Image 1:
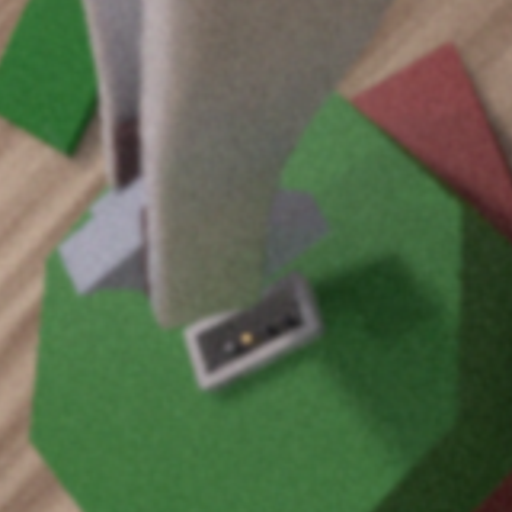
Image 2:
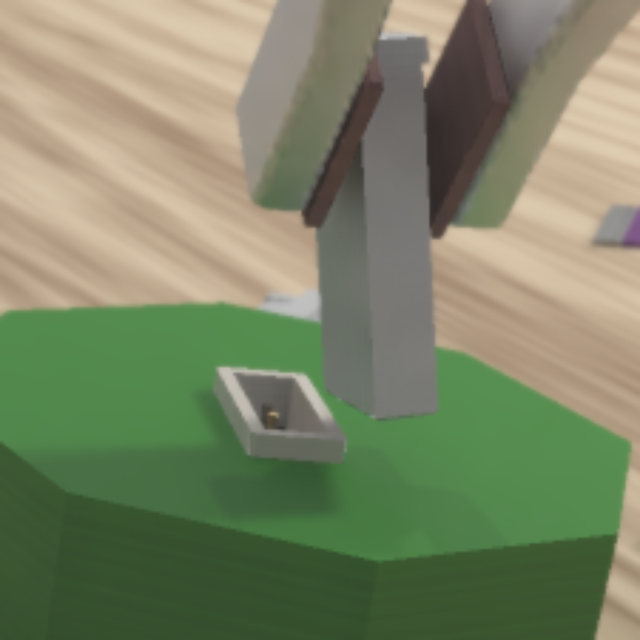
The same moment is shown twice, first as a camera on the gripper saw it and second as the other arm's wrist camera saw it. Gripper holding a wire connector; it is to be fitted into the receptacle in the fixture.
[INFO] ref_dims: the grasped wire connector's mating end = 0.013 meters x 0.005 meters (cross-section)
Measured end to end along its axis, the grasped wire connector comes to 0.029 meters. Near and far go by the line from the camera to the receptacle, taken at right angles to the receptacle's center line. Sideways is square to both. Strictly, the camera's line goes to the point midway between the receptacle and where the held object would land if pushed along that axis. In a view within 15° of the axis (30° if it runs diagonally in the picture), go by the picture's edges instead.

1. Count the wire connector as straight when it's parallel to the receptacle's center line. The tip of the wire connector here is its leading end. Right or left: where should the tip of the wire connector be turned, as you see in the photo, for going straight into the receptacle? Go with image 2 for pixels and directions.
left

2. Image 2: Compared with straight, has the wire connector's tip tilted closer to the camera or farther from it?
Closer to the camera.

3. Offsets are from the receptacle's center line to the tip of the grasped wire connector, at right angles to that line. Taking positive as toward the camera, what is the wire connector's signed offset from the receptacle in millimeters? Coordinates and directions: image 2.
+6 mm

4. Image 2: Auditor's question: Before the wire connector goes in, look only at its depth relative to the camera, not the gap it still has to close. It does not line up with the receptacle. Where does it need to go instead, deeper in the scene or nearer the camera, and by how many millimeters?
Deeper in the scene, 6 mm

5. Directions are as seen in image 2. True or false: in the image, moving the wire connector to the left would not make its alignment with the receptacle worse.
True

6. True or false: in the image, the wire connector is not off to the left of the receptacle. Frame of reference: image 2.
True

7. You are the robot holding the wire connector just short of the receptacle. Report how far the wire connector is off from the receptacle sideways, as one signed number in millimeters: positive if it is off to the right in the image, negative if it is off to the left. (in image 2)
+8 mm
